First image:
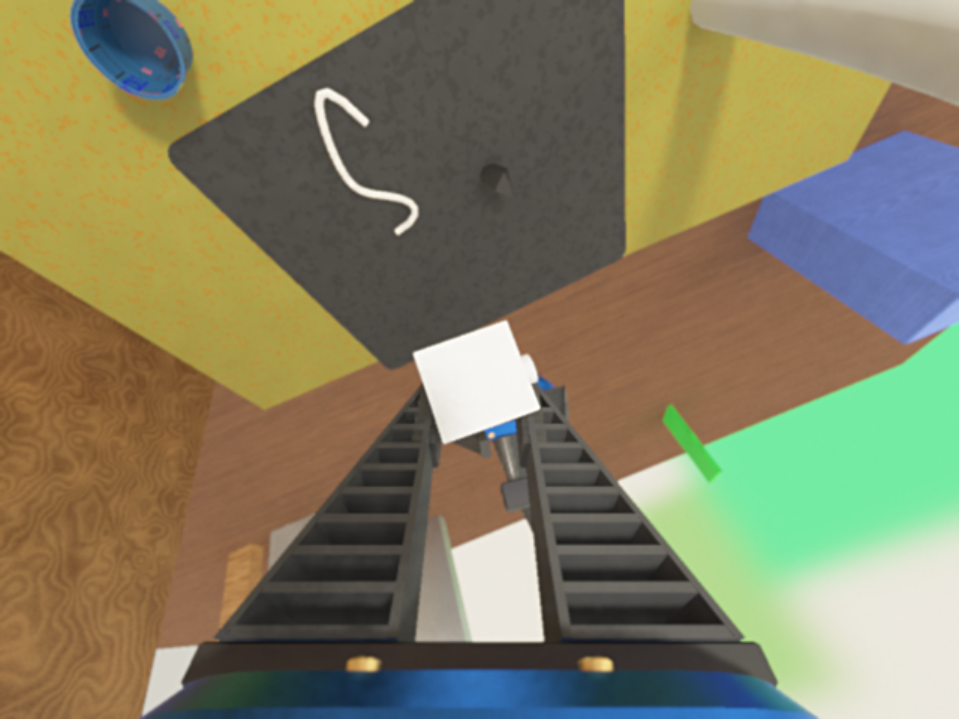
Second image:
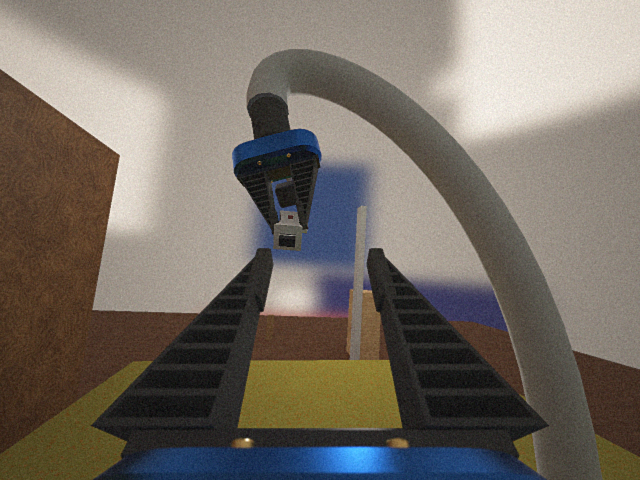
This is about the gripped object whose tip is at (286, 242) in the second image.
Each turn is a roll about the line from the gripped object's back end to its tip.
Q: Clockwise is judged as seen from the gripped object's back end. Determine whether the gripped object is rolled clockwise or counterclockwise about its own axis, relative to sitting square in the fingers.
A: Counterclockwise
